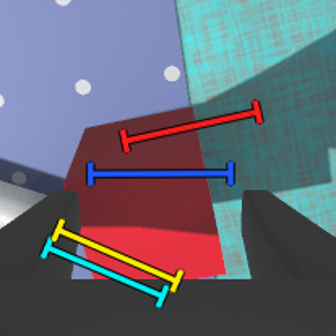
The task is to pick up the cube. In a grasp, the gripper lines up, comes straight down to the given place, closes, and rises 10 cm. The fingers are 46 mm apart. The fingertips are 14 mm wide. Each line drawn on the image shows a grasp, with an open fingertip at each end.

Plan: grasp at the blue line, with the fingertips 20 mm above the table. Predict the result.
A finger hits the cube on the way in.
